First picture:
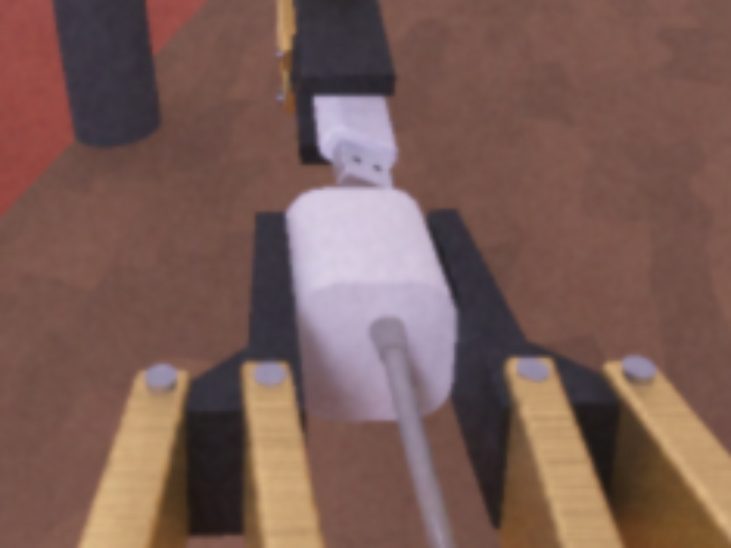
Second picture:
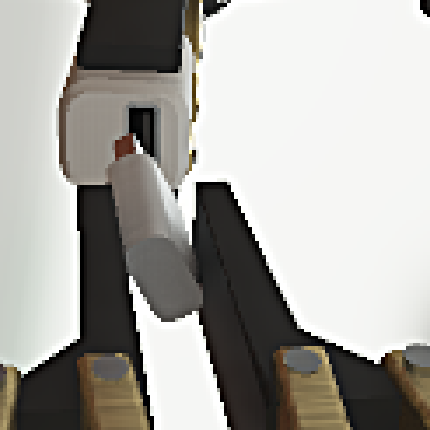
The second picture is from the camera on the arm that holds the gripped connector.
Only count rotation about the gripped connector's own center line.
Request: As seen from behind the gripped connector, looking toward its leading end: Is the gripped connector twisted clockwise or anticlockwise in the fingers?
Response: anticlockwise
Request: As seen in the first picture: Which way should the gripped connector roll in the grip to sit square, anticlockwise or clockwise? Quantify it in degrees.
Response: 27.6° anticlockwise
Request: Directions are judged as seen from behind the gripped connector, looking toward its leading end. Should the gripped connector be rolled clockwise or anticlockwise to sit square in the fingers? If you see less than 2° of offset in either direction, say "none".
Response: clockwise
